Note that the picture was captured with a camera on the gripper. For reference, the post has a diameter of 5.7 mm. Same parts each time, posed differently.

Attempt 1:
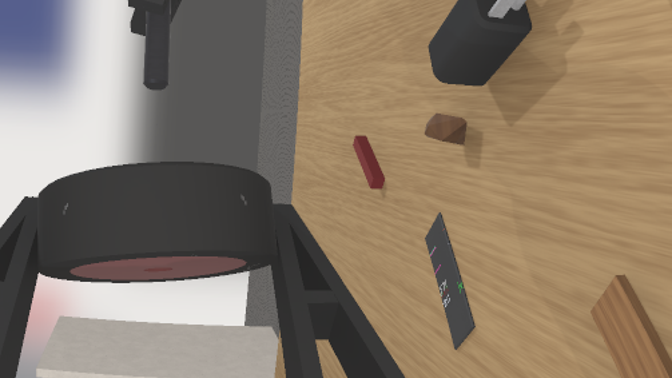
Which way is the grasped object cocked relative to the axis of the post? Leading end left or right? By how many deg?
5° left
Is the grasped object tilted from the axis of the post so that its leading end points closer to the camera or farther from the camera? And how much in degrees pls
1° farther
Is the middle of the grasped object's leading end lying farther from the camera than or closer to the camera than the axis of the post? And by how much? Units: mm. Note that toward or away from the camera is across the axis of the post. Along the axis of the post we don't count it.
1.2 mm closer

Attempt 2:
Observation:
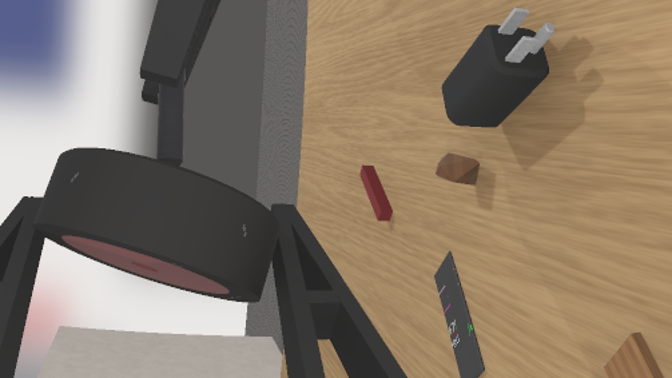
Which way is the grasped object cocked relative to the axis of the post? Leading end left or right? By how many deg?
16° right
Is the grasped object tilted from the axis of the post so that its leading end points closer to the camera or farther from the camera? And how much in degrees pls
0°
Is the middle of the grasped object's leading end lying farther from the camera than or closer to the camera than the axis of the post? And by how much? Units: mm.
0.1 mm closer
